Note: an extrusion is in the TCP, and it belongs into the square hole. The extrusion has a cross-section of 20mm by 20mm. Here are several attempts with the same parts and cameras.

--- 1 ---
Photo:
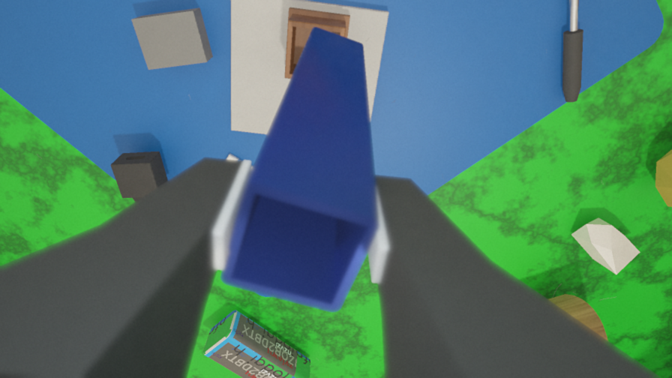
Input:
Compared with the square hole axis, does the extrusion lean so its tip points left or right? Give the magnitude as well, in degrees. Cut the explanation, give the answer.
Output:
right, 2°
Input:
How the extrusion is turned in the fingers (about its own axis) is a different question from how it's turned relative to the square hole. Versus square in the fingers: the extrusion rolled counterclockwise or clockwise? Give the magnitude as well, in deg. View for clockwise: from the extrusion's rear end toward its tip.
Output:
clockwise, 12°
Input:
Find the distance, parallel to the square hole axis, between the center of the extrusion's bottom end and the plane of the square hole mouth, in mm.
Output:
Can't tell exactly when looking along the axis: roughly 26 to 46 mm. A side view would settle it.

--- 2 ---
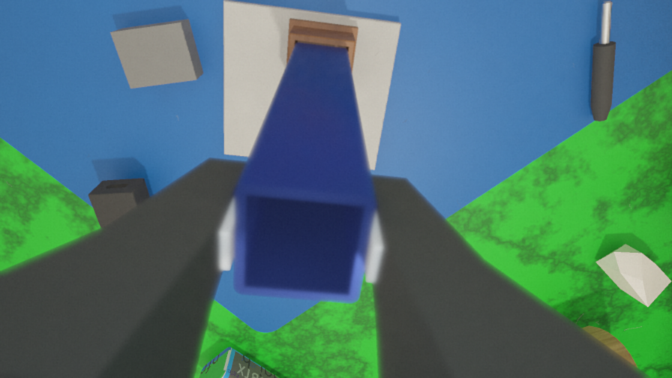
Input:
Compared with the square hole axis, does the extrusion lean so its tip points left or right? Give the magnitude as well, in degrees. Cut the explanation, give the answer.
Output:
0°
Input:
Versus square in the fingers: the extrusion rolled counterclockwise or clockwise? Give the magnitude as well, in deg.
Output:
0°
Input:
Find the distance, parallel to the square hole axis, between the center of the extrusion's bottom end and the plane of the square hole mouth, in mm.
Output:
Can't tell exactly when looking along the axis: roughly 0 to 18 mm. A side view would settle it.

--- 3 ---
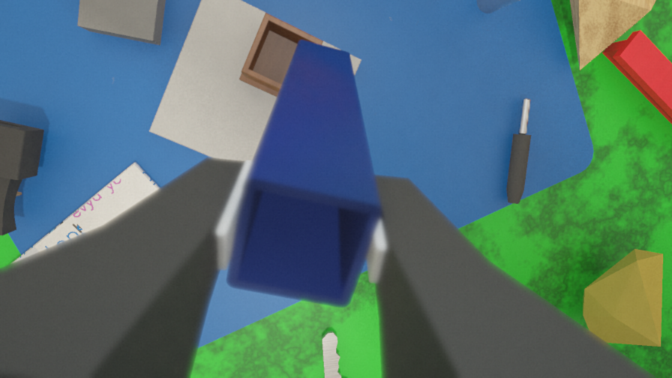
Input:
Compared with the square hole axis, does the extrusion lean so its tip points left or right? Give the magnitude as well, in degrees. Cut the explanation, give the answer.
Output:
right, 7°
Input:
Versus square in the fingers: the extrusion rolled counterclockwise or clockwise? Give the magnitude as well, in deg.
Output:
clockwise, 8°
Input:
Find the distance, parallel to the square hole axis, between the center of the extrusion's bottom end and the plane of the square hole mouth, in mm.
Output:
Can't tell exactly when looking along the axis: roughly 7 to 26 mm. A side view would settle it.
